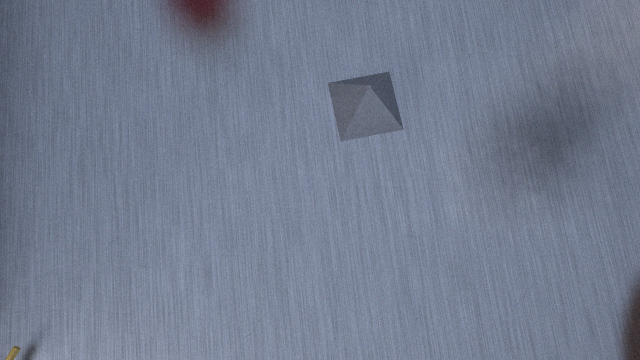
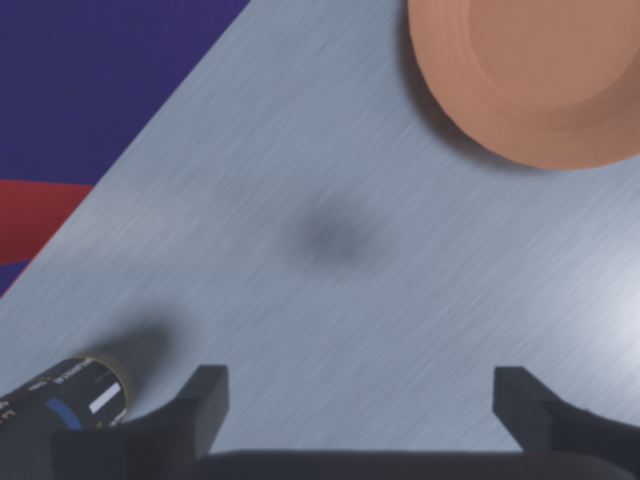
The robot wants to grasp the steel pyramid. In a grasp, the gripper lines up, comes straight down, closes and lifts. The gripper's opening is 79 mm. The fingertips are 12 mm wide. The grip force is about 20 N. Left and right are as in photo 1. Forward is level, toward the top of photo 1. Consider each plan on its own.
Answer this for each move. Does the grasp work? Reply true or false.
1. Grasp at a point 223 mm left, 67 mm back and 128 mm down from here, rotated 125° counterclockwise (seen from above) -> false
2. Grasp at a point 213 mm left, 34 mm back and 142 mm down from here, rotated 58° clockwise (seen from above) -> false
